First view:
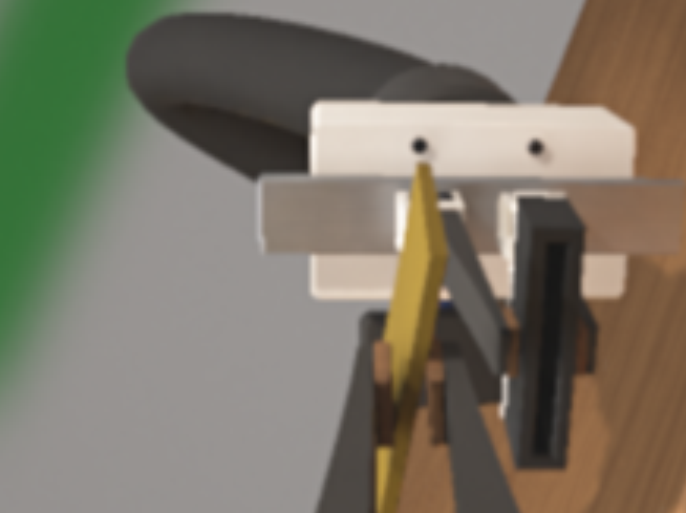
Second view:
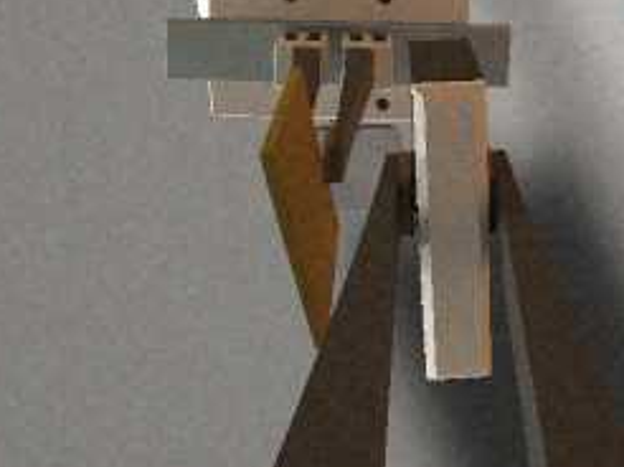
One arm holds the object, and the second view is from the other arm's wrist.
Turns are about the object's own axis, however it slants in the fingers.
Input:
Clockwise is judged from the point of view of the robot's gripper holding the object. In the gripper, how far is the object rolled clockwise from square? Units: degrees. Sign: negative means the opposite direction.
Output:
13

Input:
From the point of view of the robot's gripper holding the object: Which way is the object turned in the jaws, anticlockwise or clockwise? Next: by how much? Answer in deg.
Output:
clockwise, 13°

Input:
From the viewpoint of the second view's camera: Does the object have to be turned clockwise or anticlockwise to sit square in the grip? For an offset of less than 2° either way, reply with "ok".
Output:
clockwise

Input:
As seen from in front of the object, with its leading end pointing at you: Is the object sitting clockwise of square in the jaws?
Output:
no
